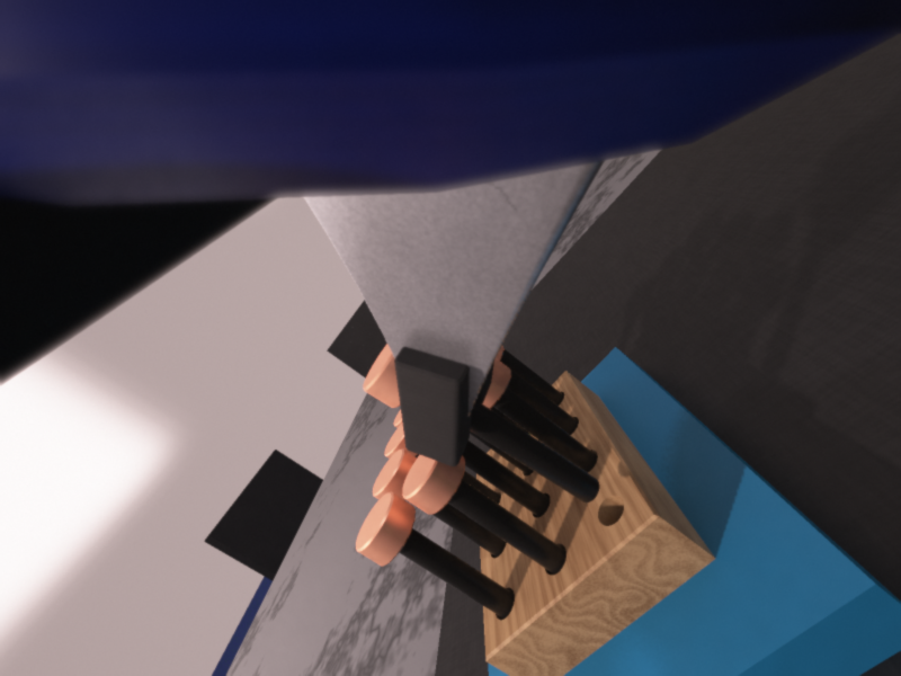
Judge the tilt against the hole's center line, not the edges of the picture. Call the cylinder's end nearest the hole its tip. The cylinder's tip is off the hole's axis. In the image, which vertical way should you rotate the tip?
Down
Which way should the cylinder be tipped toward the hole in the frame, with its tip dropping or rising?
dropping
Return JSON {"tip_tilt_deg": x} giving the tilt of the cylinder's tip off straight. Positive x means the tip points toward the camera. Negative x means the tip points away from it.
{"tip_tilt_deg": -4}
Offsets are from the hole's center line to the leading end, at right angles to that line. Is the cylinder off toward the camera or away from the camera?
away from the camera
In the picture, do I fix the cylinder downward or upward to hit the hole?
Fix it downward in the picture.
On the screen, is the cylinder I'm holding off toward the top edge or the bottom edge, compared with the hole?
top
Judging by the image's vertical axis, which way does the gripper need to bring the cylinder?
Down
